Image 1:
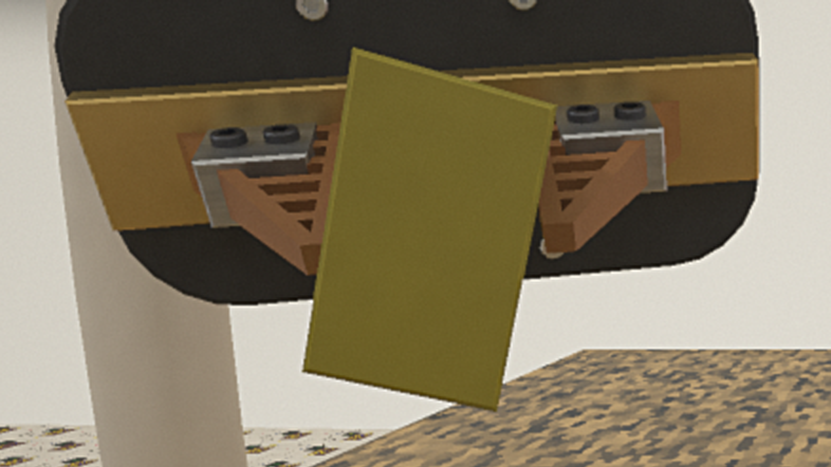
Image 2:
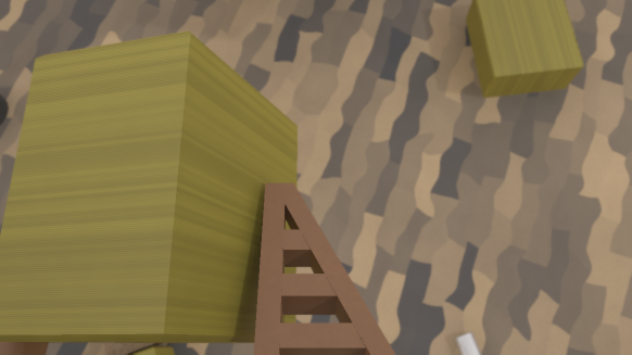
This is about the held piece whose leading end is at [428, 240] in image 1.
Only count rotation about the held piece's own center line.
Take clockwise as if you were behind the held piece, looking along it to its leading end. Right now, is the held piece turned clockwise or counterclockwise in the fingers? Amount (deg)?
19° counterclockwise
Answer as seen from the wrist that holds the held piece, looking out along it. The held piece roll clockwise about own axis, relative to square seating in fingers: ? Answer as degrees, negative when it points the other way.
-19
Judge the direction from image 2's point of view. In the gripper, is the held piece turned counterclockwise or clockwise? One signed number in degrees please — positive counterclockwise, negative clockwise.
19
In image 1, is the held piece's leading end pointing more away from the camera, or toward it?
toward
